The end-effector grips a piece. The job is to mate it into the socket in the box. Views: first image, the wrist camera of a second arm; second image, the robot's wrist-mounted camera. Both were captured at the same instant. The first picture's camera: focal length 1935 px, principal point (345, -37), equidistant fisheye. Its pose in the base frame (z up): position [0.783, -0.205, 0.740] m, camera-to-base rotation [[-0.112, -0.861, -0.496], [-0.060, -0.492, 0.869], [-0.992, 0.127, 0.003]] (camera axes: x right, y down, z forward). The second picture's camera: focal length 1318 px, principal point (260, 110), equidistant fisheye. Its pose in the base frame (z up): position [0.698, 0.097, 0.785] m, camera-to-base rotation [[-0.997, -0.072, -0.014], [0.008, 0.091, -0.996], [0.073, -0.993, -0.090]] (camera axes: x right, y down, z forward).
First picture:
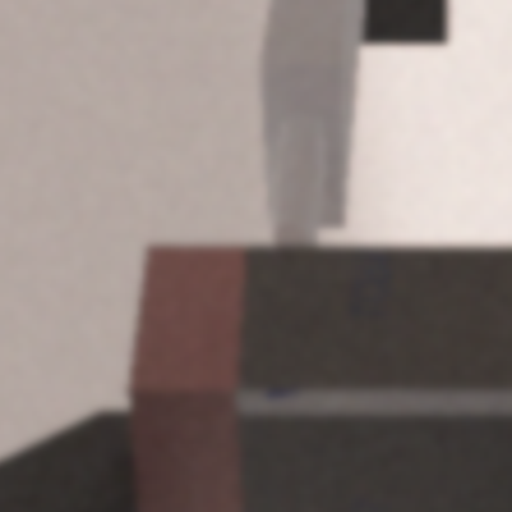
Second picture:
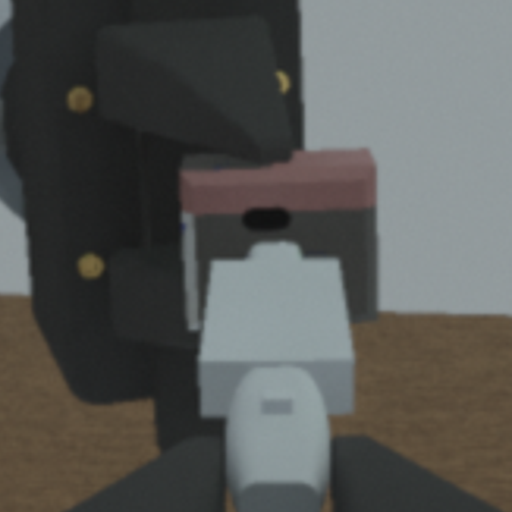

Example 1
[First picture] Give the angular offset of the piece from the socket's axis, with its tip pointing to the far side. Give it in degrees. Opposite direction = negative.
1
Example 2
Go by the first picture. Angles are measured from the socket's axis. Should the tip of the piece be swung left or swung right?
It should be swung right.
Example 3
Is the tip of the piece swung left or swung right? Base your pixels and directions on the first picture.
It's swung left.
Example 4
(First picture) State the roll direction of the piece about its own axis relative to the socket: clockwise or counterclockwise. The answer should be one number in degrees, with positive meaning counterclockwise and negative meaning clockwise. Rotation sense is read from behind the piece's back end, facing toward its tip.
-1
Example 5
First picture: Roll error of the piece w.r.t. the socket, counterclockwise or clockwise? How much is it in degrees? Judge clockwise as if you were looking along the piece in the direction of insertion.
1 degree clockwise
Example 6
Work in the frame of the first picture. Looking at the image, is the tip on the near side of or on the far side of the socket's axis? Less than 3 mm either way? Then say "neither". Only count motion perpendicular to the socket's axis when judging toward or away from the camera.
neither
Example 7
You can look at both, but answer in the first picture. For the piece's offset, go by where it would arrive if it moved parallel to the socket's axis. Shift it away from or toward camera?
Toward
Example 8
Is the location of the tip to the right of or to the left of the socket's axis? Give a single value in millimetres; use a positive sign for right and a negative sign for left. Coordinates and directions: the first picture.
1
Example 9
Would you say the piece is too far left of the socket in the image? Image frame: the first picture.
No
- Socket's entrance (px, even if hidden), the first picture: (269, 374)
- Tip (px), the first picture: (291, 252)
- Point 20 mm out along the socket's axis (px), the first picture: (277, 203)
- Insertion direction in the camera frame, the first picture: [0.00, 0.50, -0.87]
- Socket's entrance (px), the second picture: (266, 219)
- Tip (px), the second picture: (275, 251)
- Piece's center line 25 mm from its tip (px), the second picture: (276, 312)
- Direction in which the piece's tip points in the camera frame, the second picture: [0.01, -0.20, 0.98]
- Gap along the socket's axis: 15 mm
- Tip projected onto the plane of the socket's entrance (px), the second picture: (273, 226)
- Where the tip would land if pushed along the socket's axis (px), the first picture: (286, 386)
